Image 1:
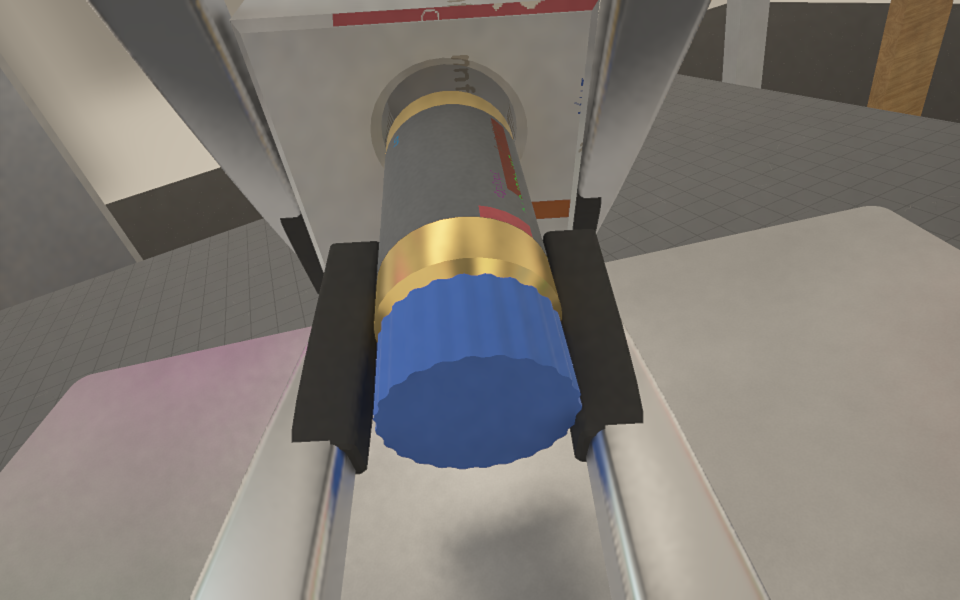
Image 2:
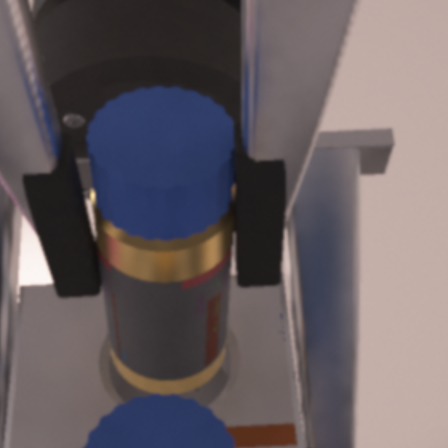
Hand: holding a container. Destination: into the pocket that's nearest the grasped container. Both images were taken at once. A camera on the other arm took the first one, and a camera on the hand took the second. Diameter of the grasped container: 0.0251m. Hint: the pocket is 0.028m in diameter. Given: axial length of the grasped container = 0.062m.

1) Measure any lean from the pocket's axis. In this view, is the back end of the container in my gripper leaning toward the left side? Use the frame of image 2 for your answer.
No
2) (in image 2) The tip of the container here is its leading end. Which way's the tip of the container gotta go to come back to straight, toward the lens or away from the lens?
Away
